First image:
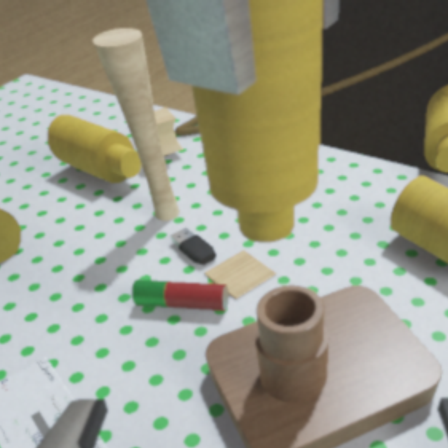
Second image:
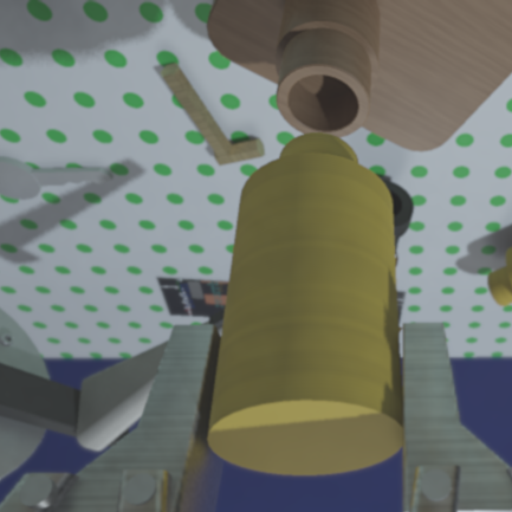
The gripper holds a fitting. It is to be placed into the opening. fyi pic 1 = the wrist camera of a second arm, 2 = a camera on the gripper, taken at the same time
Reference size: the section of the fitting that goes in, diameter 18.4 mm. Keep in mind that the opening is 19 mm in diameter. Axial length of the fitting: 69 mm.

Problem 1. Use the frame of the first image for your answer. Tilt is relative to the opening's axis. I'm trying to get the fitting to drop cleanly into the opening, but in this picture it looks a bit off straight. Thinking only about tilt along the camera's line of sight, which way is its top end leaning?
Away from the camera

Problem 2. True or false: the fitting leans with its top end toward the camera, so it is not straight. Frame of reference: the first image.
False

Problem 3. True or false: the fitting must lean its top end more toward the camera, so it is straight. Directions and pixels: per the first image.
True

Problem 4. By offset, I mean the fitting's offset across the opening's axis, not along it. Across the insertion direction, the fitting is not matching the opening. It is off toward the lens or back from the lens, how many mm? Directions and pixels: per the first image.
Back from the lens, 6.4 mm.

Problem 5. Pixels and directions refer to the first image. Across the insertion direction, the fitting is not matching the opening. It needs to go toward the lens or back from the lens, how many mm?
Toward the lens, 6.4 mm.

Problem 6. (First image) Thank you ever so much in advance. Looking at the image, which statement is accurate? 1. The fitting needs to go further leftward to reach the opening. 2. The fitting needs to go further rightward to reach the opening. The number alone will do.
2
